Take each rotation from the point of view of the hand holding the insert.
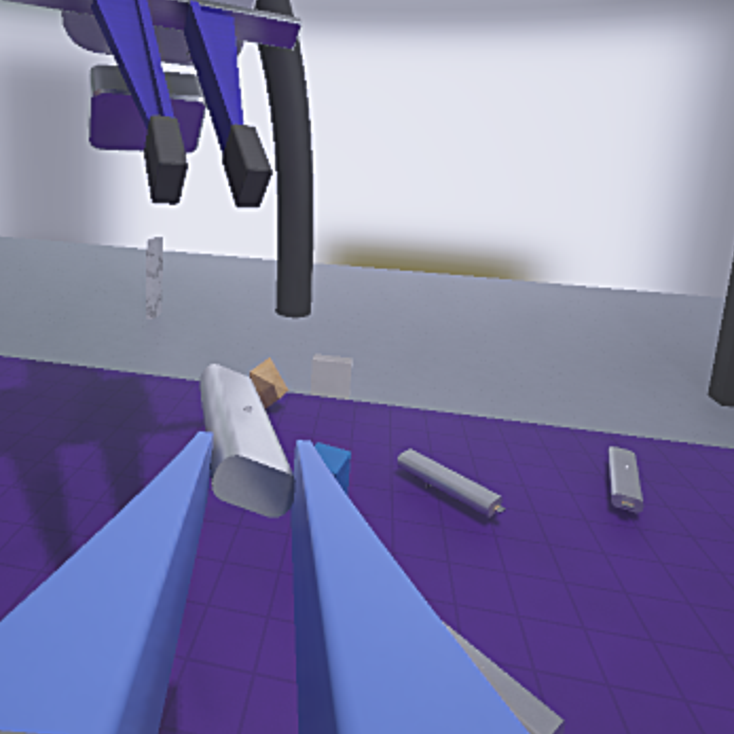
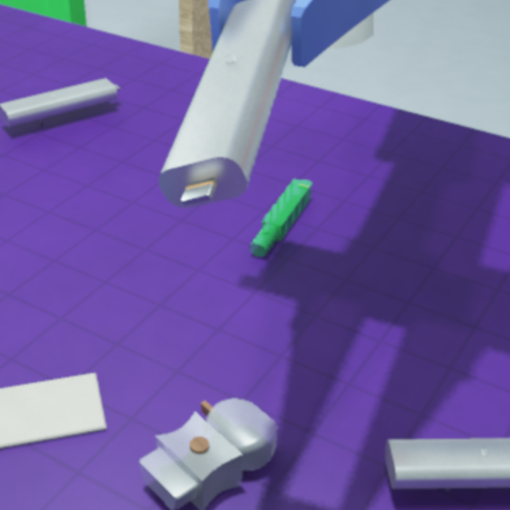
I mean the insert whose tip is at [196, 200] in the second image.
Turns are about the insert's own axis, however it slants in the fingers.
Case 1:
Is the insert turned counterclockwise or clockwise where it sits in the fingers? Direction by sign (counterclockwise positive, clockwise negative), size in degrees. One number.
-19

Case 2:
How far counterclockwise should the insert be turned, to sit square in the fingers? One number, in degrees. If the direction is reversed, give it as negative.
19
